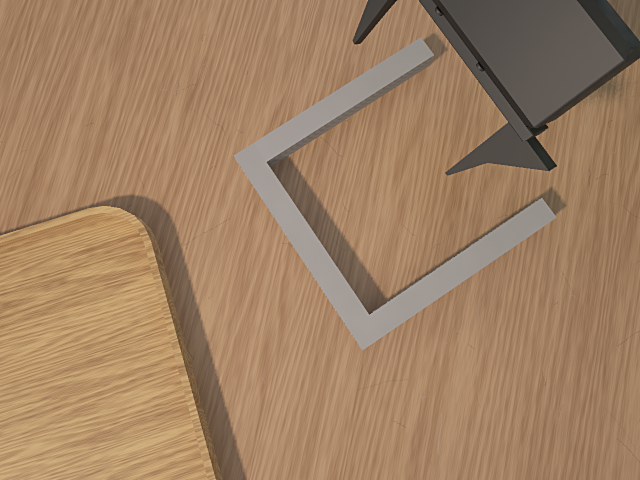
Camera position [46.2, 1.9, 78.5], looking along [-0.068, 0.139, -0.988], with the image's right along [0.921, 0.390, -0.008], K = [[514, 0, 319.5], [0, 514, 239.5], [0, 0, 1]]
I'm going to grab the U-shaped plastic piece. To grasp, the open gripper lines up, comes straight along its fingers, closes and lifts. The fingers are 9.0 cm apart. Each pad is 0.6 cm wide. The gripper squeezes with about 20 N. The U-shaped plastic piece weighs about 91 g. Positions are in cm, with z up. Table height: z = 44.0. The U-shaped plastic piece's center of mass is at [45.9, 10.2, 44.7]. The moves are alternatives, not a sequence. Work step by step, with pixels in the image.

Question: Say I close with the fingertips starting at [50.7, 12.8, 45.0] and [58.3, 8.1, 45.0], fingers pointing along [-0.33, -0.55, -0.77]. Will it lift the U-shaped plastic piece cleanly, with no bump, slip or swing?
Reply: Open fingertips: [448, 195] and [534, 305]
Their height above the table: 1.0 cm
Way in: clear.
The fingers overlap it by 0.9 cm from their tips.
Width at the pads: 1.5 cm
Once gripped, the pads press on it head-on.
Weight: about 91 g
Center of mass: [367, 204]
The pads can hold that.
Answer: Yes.

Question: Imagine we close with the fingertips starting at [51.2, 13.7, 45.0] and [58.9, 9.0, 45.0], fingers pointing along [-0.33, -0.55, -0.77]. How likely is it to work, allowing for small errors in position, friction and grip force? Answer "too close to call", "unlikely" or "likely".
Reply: Open fingertips: [460, 185] and [546, 295]
Their height above the table: 1.0 cm
Way in: clear.
The fingers overlap it by 0.9 cm from their tips.
Width at the pads: 1.5 cm
Once gripped, the pads press on it head-on.
Weight: about 91 g
Center of mass: [367, 204]
The pads can hold that.
Answer: likely

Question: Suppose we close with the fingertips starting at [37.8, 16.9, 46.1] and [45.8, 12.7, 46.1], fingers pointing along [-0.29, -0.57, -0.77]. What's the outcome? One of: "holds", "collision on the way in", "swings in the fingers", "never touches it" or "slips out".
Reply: Open fingertips: [295, 65] and [382, 163]
Their height above the table: 2.1 cm
Way in: clear.
Between the pads: nothing. They close 0.5 cm short of it.
Answer: never touches it

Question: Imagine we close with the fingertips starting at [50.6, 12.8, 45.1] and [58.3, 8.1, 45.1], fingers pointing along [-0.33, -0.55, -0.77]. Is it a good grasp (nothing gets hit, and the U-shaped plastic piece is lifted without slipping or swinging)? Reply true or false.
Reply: Open fingertips: [447, 194] and [533, 304]
Their height above the table: 1.1 cm
Way in: clear.
The fingers overlap it by 0.8 cm from their tips.
Width at the pads: 1.6 cm
Once gripped, the pads press on it head-on.
Weight: about 91 g
Center of mass: [367, 204]
The pads can hold that.
Answer: true
